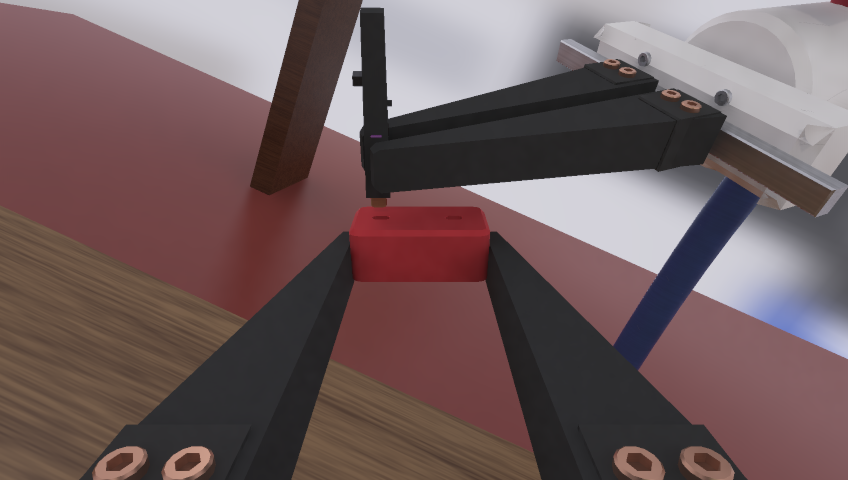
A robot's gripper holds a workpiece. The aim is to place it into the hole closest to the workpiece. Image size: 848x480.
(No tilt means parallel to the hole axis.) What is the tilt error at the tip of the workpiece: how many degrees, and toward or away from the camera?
16° away from the camera
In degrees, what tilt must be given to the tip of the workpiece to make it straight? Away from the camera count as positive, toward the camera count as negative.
-16°
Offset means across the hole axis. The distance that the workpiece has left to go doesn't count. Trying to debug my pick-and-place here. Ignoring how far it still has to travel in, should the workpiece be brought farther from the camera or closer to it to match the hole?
Closer
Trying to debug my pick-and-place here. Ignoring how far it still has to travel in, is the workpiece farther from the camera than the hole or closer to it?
Farther
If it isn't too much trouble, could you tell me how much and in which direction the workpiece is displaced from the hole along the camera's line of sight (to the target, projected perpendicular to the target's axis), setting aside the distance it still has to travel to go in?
2.3 mm away from the camera
